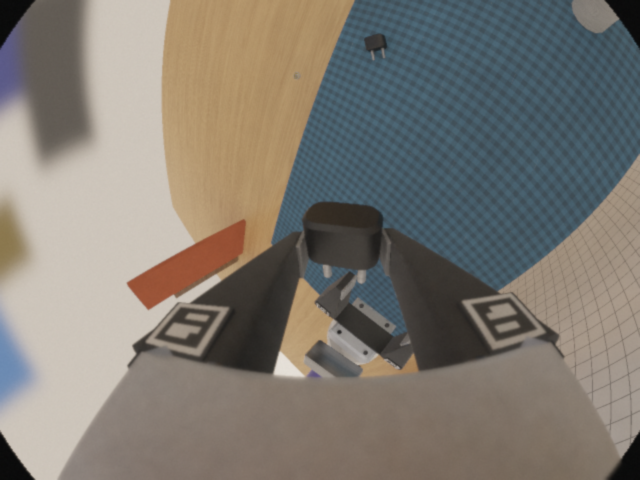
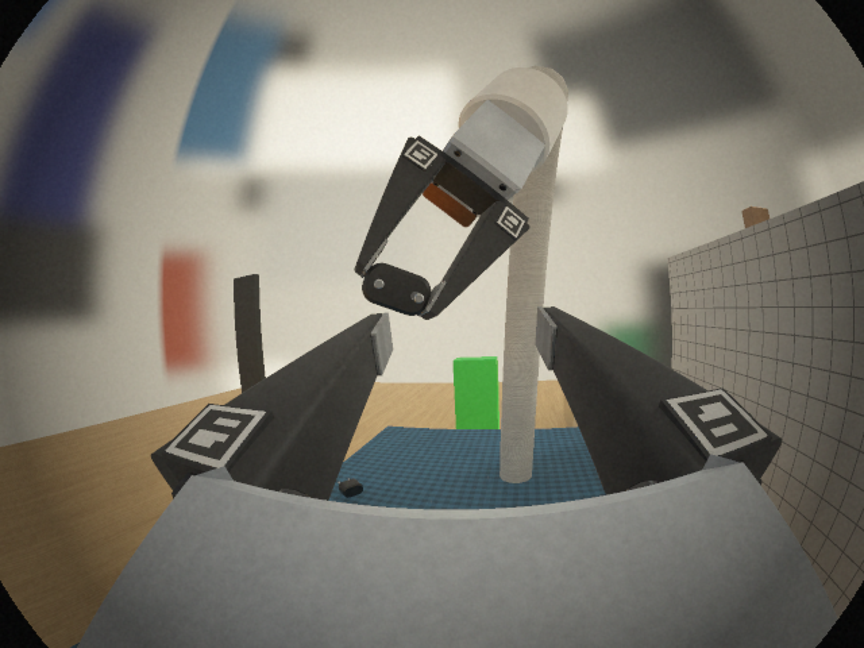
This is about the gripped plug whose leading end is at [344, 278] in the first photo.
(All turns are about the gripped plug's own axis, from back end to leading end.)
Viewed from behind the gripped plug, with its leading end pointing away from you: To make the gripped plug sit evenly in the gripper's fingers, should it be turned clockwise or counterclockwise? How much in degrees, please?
counterclockwise, 15°
